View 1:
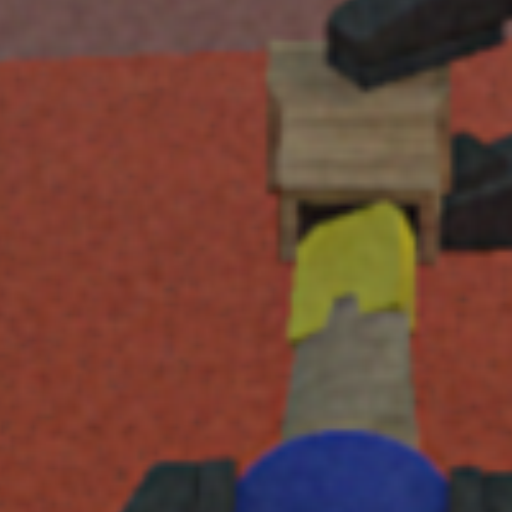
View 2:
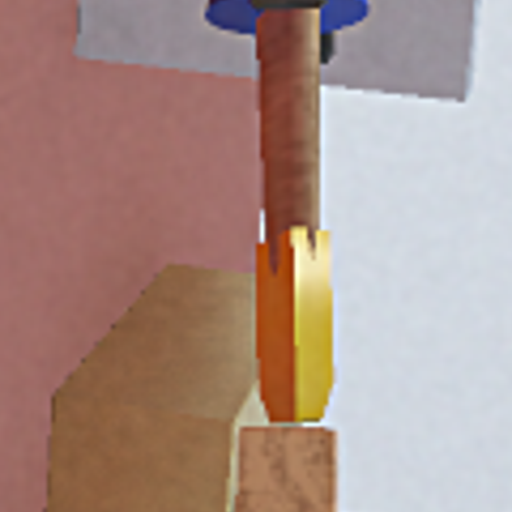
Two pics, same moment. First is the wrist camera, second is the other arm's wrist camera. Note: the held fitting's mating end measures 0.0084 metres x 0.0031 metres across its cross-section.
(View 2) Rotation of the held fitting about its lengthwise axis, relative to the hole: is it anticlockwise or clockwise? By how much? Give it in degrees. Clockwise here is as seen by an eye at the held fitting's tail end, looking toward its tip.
24° anticlockwise
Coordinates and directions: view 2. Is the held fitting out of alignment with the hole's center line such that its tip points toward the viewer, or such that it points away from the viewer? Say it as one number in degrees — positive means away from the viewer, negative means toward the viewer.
-2
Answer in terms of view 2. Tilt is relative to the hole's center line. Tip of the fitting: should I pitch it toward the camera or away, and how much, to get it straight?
Away, 2°
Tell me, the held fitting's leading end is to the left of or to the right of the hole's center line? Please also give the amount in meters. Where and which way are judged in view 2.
0.000 m
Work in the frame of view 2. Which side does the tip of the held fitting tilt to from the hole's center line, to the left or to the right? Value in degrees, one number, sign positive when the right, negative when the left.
3
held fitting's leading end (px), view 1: [357, 224]
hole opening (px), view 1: [358, 226]
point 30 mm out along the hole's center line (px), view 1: [357, 475]
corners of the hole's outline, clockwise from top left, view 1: [296, 200], [420, 202], [419, 251], [296, 250]
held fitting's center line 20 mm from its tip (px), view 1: [348, 391]
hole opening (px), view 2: [291, 427]
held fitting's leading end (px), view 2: [295, 422]
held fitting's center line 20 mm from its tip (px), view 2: [290, 164]
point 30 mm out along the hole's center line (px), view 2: [301, 44]
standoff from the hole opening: 0.000 m
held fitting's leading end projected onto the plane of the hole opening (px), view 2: [295, 427]
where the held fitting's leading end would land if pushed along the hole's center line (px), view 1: [357, 222]
